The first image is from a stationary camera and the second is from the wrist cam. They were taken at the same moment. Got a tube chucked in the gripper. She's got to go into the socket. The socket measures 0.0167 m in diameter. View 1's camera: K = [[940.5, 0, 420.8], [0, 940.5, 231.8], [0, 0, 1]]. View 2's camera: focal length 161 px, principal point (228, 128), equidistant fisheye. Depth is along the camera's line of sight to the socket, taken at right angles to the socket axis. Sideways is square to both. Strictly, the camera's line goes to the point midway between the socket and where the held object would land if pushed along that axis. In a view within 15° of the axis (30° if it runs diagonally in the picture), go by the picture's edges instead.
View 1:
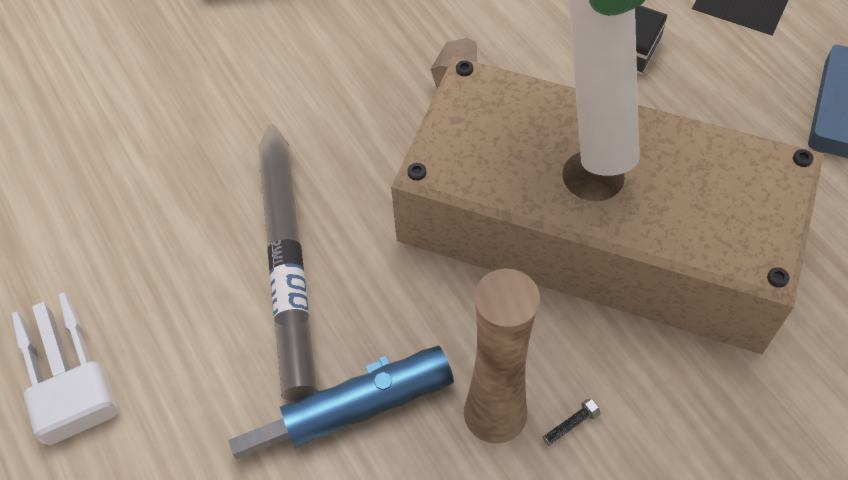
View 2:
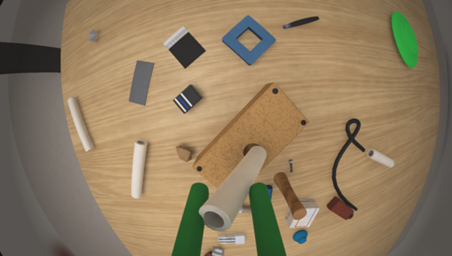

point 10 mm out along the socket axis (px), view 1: (598, 153)
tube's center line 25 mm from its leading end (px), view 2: (249, 166)
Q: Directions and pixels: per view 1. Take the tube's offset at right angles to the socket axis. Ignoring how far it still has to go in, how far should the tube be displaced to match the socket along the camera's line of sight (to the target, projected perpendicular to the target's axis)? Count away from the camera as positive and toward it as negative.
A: +1 mm
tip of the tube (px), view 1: (610, 158)
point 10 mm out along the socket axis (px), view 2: (254, 156)
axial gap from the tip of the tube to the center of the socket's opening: 10 mm
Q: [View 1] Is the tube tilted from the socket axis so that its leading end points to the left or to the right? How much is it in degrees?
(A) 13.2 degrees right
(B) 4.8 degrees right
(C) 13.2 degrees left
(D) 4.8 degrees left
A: A
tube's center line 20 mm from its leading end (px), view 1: (606, 91)
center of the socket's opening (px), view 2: (252, 152)
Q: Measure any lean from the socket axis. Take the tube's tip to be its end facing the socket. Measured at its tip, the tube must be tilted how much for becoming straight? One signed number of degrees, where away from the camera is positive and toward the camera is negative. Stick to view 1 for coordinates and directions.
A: +17.8°
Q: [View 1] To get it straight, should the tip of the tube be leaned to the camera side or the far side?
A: Lean it 17.8° to the far side.
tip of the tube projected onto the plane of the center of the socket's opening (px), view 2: (255, 150)
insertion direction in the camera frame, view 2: [0.00, -0.22, 0.97]
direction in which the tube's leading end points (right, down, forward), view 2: [0.38, -0.20, 0.90]
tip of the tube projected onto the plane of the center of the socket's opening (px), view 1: (604, 181)
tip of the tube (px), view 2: (257, 154)
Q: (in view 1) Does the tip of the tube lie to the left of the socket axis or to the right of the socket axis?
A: right
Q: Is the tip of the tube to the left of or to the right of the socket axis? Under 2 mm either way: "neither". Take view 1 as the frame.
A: right
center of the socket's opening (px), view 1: (593, 175)
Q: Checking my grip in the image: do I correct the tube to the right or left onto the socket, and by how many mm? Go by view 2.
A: Left, 3 mm
